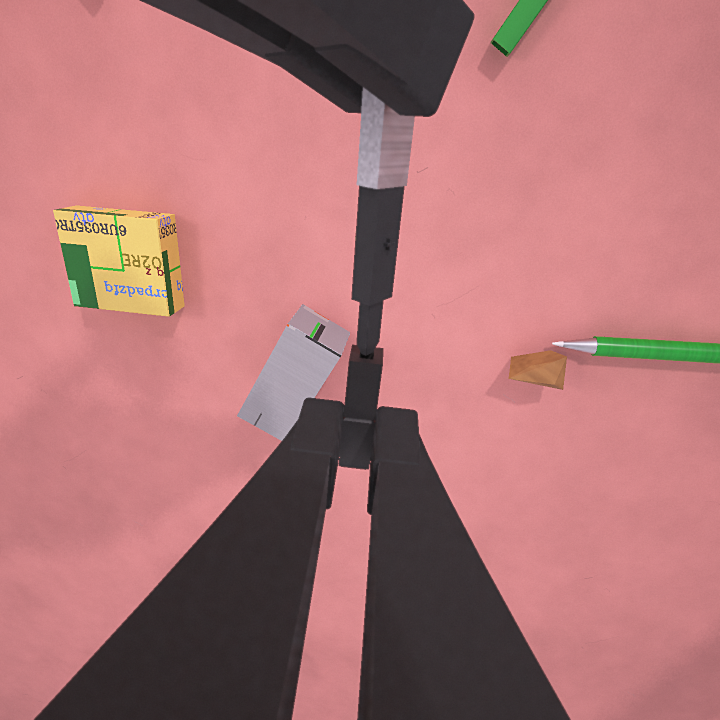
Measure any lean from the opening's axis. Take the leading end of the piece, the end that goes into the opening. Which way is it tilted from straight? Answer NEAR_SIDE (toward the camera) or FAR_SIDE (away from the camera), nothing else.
FAR_SIDE
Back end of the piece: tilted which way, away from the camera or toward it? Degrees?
Toward the camera, 3.8°
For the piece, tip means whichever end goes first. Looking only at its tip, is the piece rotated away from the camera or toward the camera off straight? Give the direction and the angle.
Away from the camera, 3.8°
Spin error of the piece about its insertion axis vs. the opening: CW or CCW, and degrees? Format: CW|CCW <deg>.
CW 35.3
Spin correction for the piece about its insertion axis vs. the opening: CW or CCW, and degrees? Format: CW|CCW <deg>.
CCW 35.3
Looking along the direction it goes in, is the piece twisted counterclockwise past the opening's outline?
No.
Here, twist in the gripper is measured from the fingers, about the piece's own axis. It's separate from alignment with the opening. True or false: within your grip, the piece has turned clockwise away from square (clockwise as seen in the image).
False
